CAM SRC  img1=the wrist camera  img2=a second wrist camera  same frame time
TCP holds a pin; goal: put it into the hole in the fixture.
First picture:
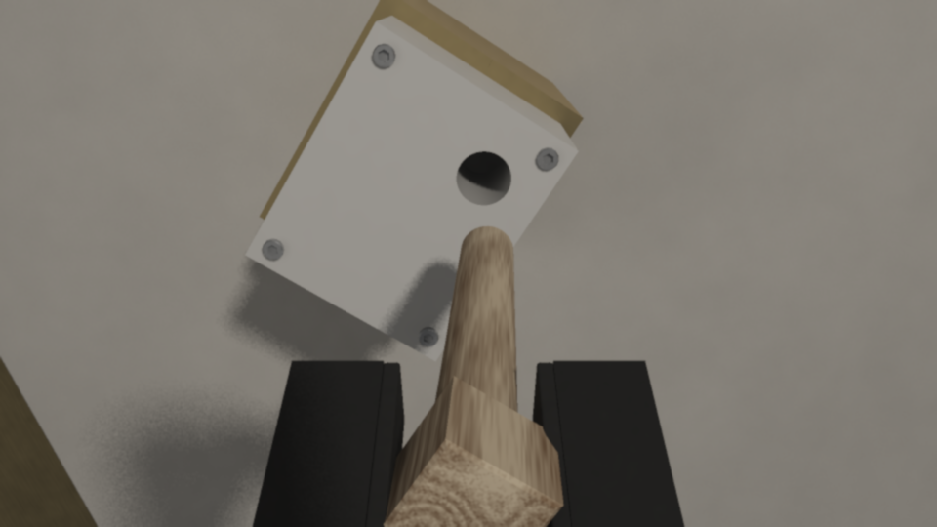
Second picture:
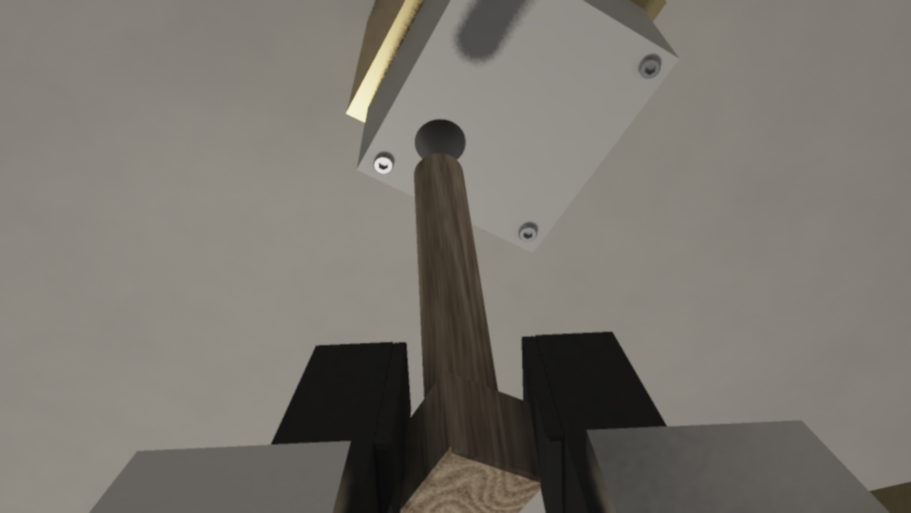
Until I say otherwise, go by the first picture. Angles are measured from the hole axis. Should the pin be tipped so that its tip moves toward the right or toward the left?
Its tip should move toward the left.

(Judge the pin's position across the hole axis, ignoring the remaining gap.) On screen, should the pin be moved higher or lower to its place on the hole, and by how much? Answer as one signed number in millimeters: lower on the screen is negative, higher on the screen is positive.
+8.1 mm
